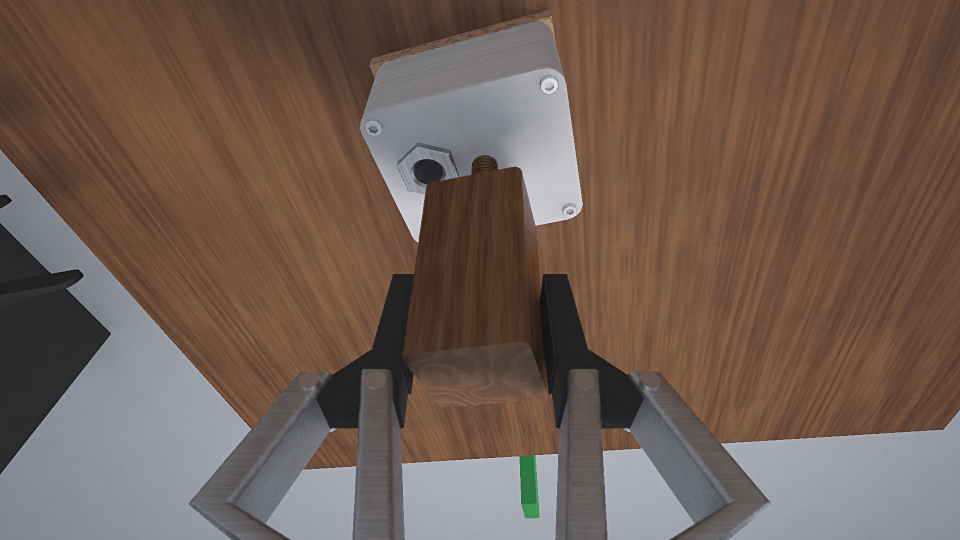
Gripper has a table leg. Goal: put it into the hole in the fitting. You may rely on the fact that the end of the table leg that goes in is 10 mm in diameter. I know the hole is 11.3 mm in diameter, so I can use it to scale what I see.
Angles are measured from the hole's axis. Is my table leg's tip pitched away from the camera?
No.
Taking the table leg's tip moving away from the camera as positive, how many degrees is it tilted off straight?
-4°
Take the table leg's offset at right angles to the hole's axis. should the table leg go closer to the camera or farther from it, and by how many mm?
farther from the camera, 6 mm
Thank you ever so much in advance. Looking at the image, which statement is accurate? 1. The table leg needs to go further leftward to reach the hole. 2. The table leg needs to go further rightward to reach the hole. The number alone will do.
1
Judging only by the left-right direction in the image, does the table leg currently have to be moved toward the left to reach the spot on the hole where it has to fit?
Yes
